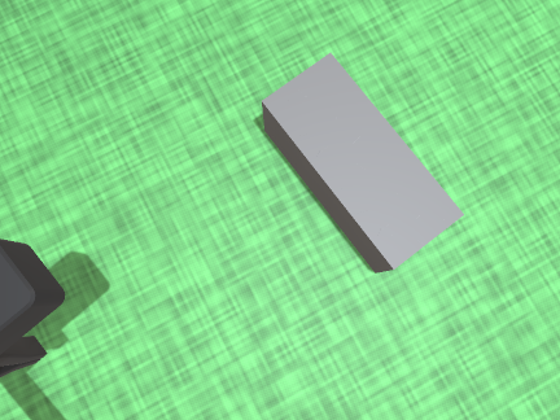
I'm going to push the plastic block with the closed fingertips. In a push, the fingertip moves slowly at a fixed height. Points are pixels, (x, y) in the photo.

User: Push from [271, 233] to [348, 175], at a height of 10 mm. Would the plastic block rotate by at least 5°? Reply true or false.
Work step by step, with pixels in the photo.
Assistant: In the photo, it goes mostly right.
The center of mass is at [354, 168]. Projected to the push's height, it's at [350, 175].
The push's line passes through the center of mass.
Pushing right, through the center of mass, slides it with almost no turn.
Answer: false
